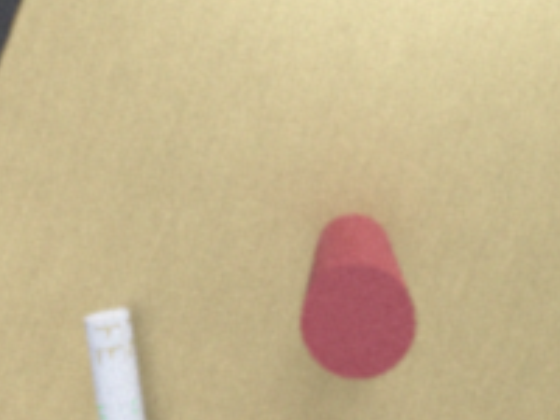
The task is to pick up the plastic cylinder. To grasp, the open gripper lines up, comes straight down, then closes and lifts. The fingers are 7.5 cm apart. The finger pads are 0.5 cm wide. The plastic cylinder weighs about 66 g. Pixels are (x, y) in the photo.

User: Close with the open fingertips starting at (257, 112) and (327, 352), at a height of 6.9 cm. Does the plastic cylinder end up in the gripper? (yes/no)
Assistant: no
